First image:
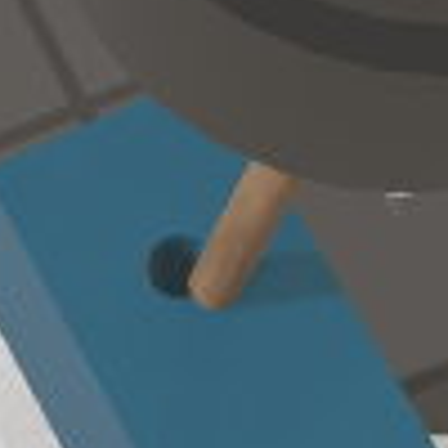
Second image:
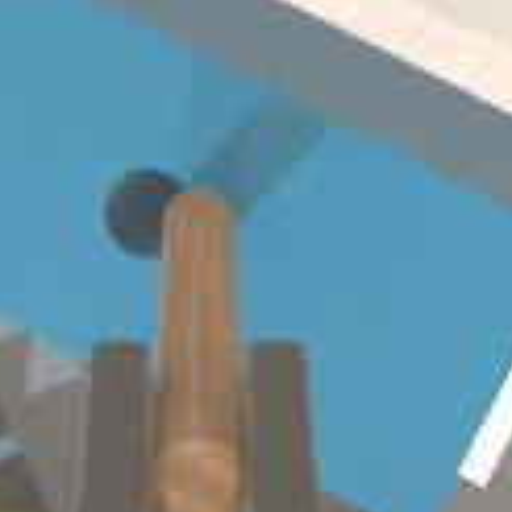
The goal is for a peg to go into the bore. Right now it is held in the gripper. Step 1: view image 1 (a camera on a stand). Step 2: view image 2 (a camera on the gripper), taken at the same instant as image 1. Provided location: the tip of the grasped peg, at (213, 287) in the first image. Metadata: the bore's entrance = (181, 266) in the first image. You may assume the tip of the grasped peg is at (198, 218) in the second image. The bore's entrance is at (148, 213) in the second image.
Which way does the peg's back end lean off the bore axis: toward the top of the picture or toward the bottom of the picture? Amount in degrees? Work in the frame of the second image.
up, 1°

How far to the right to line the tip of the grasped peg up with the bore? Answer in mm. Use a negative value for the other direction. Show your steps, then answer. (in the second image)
Tip at (198, 218), bore at (148, 213)
Gap along the axis ≈ 0.6 mm
Pushed straight in, it lands at (199, 216)
Its miss has a component of 51.1 px to the right
Scale that way ≈ 11.27 px/mm
Offset = 51.1 / 11.27 = 4.5 mm
Answer: -4.5

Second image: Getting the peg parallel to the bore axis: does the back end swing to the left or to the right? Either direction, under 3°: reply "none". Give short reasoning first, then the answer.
Tip at (198, 218)
50 mm back along its center line: (198, 403)
If it were straight, that would be at (48, 408)
The difference has a component of 146.9 px to the right
At about 15.11 px/mm, that's 146.9 / 15.11 = 9.7 mm
Its back end leans asin(9.7 / 50) = 11° that way, so its tip points to the left
Answer: left
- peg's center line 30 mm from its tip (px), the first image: (266, 190)
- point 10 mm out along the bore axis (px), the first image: (183, 226)
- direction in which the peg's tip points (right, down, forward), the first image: [-0.16, 0.49, 0.85]
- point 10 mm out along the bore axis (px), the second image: (122, 243)
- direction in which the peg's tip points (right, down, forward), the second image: [0.00, -0.07, 1.00]
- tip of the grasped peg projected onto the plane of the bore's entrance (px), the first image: (213, 289)

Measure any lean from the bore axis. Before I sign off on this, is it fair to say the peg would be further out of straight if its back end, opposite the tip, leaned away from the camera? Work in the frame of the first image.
No

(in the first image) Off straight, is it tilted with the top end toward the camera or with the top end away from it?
Top toward
